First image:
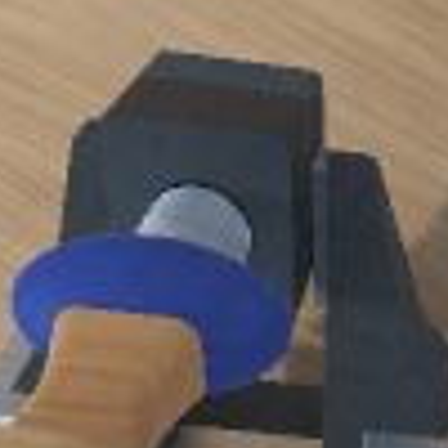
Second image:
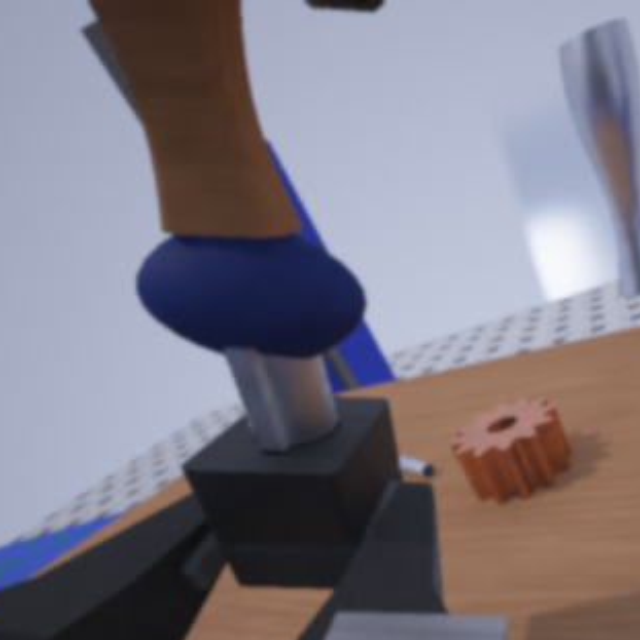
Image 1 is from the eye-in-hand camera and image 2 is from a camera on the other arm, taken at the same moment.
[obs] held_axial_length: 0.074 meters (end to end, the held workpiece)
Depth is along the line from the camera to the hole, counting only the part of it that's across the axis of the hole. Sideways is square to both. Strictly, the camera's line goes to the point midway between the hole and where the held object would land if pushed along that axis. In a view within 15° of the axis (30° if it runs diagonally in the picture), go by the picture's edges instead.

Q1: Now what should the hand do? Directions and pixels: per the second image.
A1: It's lined up and straight, so guide it straight in.
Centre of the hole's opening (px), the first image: (201, 230)
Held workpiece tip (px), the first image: (201, 231)
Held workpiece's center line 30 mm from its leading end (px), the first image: (122, 373)
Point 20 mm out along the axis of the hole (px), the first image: (152, 317)
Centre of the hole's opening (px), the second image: (297, 428)
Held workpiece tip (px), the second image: (297, 428)
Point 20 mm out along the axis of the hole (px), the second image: (255, 293)
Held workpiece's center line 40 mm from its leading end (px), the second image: (195, 96)
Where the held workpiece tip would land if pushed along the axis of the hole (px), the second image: (297, 429)
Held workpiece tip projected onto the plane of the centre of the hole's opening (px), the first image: (201, 231)
